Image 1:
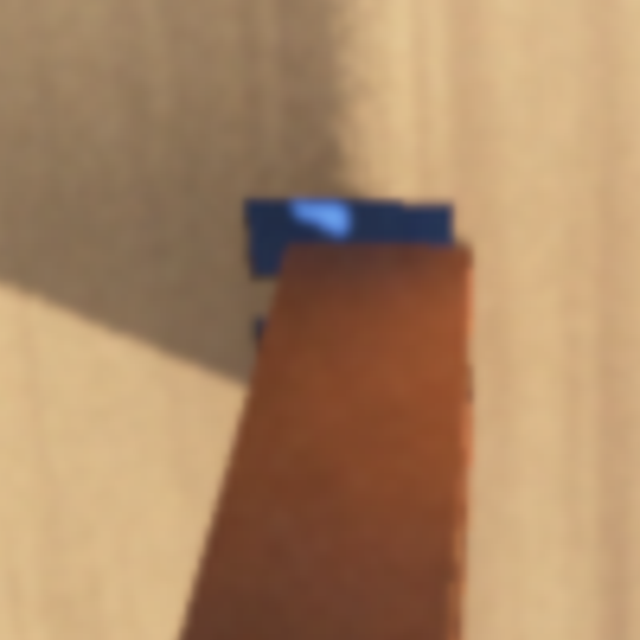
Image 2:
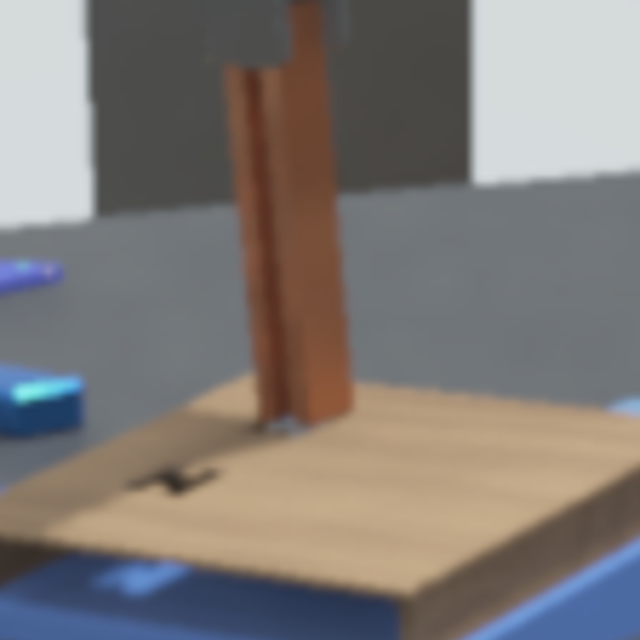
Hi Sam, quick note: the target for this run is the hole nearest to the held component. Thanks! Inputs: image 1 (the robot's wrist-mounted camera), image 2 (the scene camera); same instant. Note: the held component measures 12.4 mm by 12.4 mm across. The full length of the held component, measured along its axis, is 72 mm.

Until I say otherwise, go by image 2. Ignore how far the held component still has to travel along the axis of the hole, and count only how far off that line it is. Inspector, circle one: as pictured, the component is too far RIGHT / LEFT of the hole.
Right
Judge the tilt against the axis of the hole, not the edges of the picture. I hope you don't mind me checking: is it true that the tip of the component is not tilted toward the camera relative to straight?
No
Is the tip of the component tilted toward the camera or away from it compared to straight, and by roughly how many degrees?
Toward the camera, 3°
